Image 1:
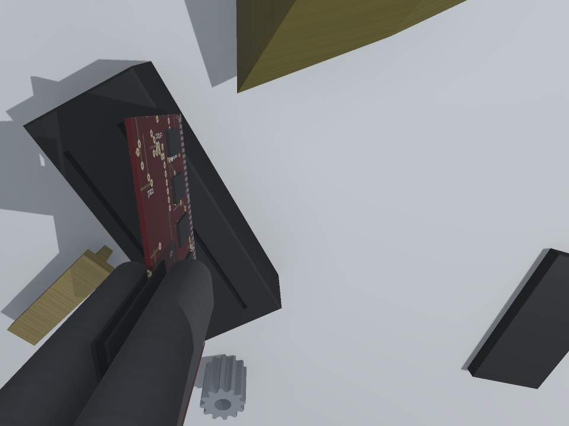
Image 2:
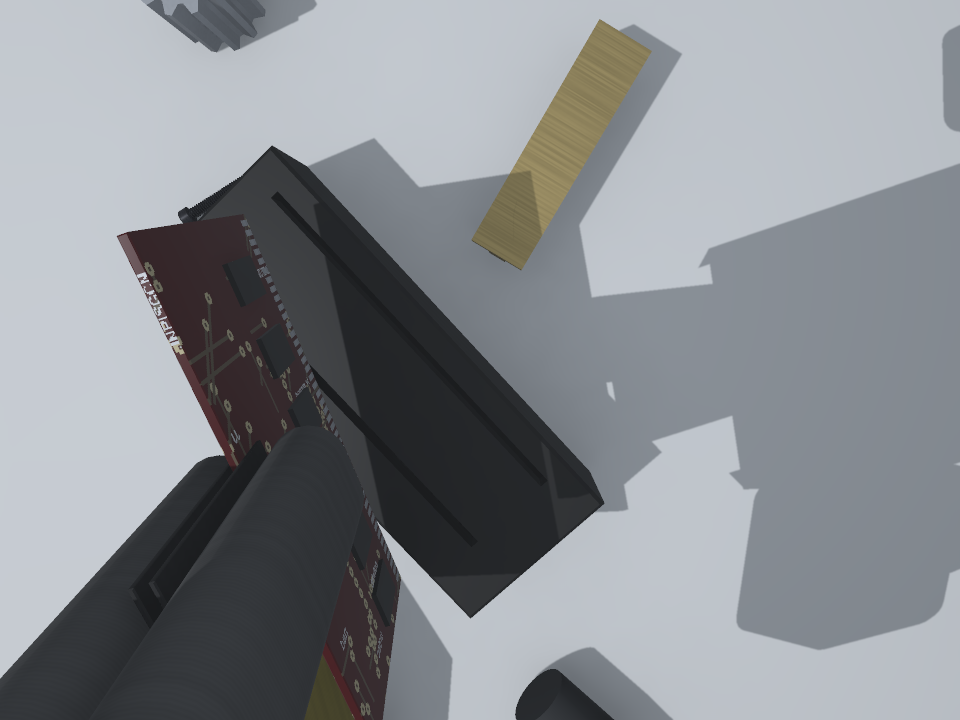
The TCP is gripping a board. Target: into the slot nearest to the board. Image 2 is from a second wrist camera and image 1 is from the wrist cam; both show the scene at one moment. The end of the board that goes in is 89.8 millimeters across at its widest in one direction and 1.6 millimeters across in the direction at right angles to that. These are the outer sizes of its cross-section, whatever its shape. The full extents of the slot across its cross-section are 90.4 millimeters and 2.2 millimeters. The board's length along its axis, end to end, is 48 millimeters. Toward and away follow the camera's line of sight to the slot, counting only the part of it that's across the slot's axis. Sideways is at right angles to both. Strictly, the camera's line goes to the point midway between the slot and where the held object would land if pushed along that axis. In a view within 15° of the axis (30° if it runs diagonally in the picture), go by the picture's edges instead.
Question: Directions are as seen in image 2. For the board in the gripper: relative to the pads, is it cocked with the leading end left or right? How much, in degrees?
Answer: 0°
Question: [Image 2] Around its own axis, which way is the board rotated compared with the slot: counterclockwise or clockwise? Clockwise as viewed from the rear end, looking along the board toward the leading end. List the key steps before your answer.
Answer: Across its leading end, its midline runs from [245, 225] to [394, 570]
Matched to the slot, that would run from [174, 270] to [458, 535]
So it's rolled about 24° clockwise
Answer: Clockwise
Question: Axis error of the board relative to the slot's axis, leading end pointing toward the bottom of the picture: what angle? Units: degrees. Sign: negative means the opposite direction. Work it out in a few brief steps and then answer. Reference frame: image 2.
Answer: Leading end at [326, 412]
10 mm back along its center line: [316, 428]
If it were straight, that would be at [312, 421]
The difference has a component of 7.4 px toward the bottom of the picture
At about 4.77 px/mm, that's 7.4 / 4.77 = 1.6 mm
Its rear end leans asin(1.6 / 10) = 9° that way, so its leading end points toward the top of the picture
Answer: -9
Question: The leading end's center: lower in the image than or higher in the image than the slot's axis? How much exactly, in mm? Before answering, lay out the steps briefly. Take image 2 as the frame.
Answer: Leading end at [326, 412], slot at [343, 405]
Gap along the axis ≈ 7.8 mm
Pushed straight in, it lands at [335, 405]
Its miss has a component of 0.5 px toward the top of the picture
Scale that way ≈ 4.22 px/mm
Offset = 0.5 / 4.22 = 0.1 mm
Answer: Higher, 0.1 mm
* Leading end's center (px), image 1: [191, 238]
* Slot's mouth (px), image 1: [190, 227]
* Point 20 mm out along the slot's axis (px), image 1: [181, 254]
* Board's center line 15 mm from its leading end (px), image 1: [183, 253]
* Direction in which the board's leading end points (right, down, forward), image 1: [-0.04, -0.27, 0.96]
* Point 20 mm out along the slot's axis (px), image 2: [318, 424]
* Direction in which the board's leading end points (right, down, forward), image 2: [-0.04, -0.27, 0.96]
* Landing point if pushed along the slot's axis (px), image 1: [194, 228]
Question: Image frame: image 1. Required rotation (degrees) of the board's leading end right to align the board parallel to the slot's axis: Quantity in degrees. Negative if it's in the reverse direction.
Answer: -5
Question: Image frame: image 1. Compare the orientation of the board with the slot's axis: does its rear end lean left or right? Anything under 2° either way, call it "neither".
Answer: Left
